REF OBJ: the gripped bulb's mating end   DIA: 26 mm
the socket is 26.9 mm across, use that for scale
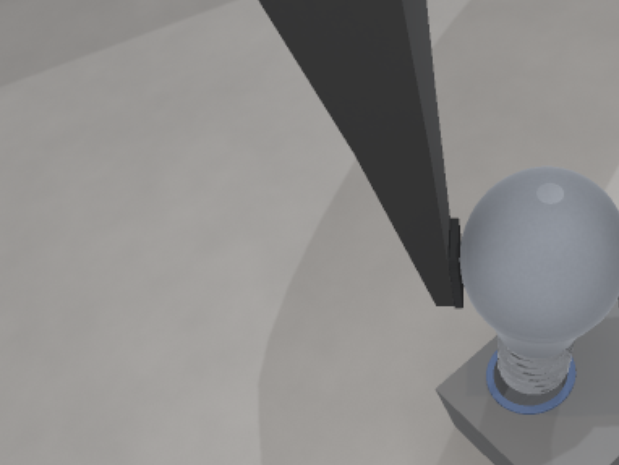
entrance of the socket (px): (530, 372)
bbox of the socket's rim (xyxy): [493, 340, 567, 405]
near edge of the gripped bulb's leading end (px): (537, 393)
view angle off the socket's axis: 30°
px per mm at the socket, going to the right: 2.8
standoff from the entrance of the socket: 1.6 mm
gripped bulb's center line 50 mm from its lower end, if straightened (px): (519, 271)
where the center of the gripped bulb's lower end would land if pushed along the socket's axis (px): (533, 366)
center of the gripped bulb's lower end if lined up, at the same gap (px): (530, 369)

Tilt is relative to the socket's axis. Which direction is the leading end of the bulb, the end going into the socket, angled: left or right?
left

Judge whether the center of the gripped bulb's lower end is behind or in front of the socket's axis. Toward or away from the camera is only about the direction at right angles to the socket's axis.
behind

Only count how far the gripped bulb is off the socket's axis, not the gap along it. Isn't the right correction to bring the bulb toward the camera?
Yes
